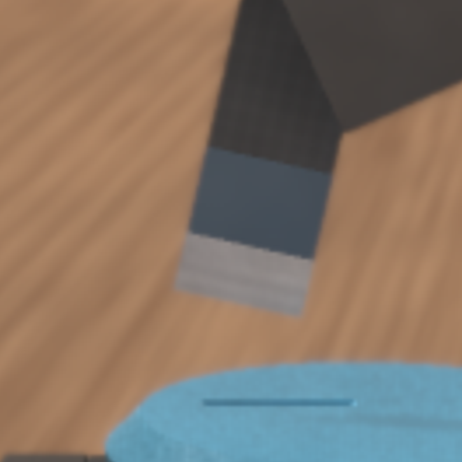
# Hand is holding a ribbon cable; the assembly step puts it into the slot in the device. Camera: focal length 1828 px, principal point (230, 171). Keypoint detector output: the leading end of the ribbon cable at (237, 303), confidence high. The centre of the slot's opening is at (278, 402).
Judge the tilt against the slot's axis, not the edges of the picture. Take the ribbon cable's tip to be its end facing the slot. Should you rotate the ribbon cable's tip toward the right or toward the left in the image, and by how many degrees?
Toward the right, 13°
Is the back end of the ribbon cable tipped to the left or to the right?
right
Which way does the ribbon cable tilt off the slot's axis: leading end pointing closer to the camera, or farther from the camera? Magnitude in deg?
closer, 3 degrees
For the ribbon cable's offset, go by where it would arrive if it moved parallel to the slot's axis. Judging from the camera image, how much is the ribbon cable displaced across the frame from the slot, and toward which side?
2.9 mm toward the left
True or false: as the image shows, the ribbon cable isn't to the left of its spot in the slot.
False
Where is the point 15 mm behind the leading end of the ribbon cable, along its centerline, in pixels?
(286, 88)
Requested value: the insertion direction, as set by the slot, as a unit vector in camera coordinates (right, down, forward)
[0.00, 1.00, 0.10]
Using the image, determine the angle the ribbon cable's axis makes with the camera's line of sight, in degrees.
83 degrees
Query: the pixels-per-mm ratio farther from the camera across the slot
3.2
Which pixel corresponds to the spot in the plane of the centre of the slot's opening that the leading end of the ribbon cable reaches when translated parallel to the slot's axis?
(236, 406)
